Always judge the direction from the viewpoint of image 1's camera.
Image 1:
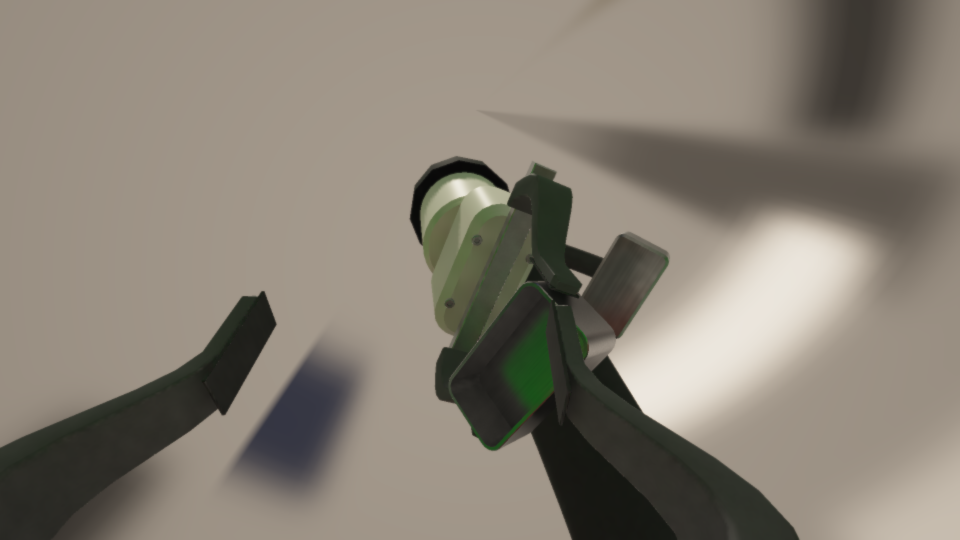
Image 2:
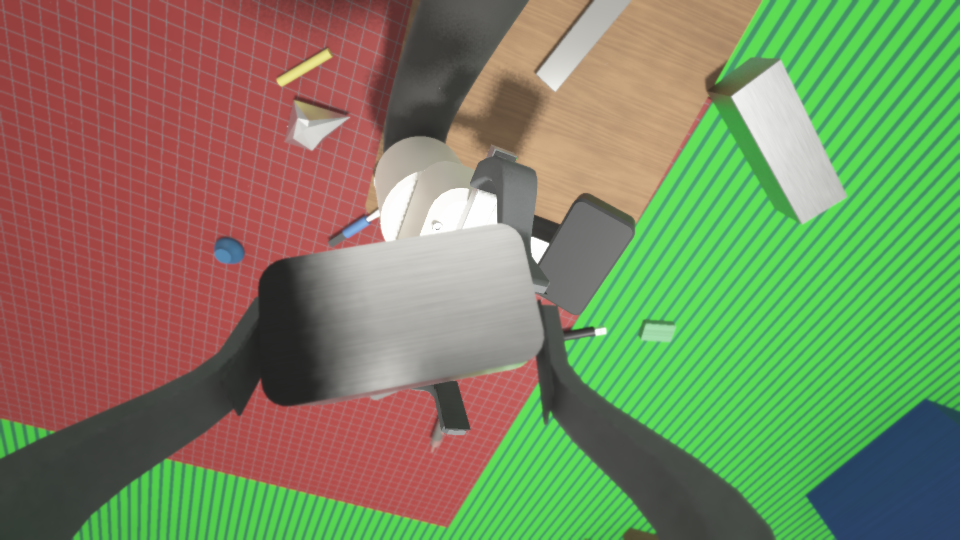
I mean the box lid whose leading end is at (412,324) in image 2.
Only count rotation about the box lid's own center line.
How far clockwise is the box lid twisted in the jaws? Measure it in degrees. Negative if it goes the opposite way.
+12
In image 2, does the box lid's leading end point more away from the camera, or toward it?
away
